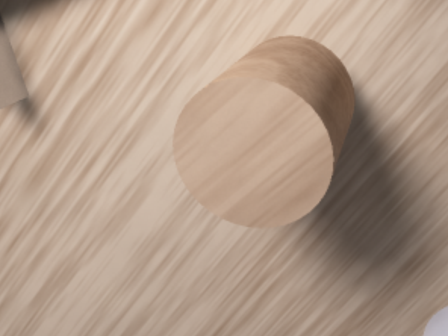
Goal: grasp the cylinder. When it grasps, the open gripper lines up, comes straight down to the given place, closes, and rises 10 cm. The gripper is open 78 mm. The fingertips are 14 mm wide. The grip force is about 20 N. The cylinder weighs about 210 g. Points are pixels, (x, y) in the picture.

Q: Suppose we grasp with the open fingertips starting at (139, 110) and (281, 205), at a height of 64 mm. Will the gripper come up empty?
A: Yes.
